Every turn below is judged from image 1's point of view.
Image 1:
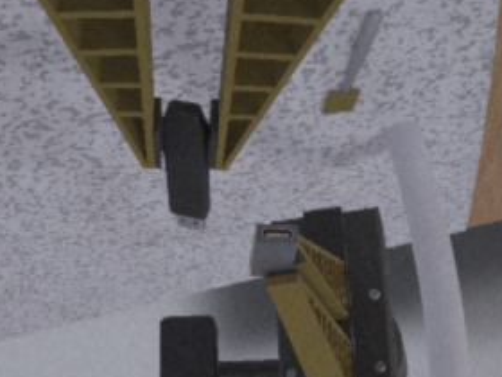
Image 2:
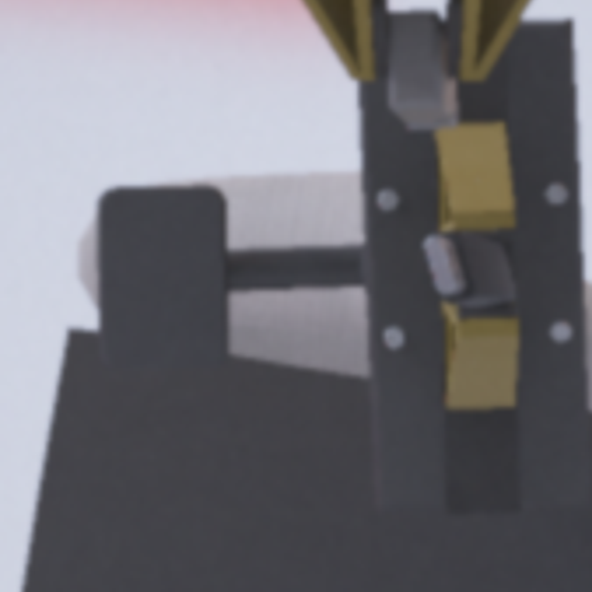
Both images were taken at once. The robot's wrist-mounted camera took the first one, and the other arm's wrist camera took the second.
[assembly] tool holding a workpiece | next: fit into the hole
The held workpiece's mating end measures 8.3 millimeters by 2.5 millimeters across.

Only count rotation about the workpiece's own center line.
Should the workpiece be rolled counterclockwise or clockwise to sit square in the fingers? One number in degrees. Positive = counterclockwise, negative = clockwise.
15
